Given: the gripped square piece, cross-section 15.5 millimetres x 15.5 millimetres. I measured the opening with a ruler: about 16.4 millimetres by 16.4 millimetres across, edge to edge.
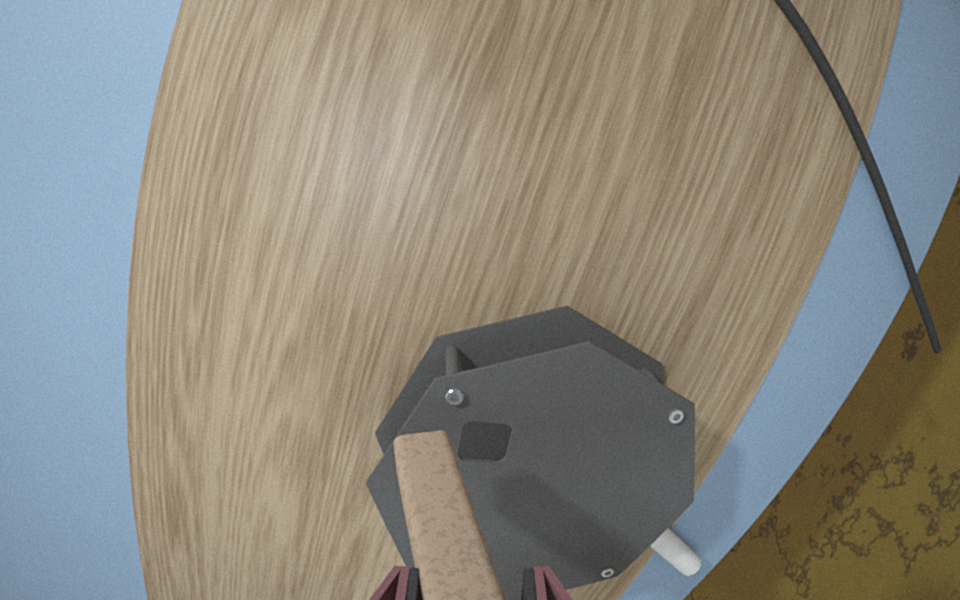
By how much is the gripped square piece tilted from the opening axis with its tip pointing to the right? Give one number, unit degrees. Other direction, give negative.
-10.1

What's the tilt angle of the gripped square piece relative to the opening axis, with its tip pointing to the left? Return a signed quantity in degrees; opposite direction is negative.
10.1

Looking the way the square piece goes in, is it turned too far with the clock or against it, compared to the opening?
Against it

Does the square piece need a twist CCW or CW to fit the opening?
It needs a 9.7° twist CW.

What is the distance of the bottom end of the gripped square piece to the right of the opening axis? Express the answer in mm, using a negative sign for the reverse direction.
-18.9

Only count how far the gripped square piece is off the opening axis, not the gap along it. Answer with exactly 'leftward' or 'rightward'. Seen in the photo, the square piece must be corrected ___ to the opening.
rightward

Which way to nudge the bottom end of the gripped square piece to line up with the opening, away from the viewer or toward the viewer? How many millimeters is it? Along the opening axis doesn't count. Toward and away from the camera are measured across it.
away, 11.8 mm

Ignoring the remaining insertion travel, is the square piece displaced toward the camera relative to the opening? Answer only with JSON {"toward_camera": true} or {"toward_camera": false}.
{"toward_camera": true}

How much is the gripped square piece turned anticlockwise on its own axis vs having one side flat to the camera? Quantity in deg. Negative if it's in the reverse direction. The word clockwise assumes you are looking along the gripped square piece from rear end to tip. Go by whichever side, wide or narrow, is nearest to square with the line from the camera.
-7.5

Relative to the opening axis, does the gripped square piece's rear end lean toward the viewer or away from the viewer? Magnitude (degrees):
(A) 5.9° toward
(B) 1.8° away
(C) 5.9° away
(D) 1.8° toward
B

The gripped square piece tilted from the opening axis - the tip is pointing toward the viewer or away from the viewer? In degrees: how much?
toward, 1.8°
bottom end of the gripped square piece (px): (422, 454)
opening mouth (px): (484, 443)
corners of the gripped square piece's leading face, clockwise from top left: (392, 436), (448, 429), (450, 471), (397, 478)
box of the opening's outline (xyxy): [456, 419, 514, 464]
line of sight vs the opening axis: 36.6°
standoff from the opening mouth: 20.2 mm
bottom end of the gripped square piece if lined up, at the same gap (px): (490, 483)
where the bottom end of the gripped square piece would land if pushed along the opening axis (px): (424, 415)
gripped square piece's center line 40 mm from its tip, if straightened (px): (419, 562)
